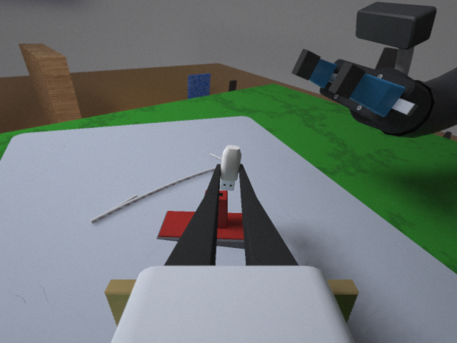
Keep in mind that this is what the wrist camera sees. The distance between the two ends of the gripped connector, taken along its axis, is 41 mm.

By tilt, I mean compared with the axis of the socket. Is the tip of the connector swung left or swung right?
It's swung left.

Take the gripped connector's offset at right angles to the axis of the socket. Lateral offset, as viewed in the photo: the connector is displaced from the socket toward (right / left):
Right

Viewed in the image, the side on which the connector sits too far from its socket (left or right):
Right

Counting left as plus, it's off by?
-10 mm

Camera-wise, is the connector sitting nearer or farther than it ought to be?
nearer
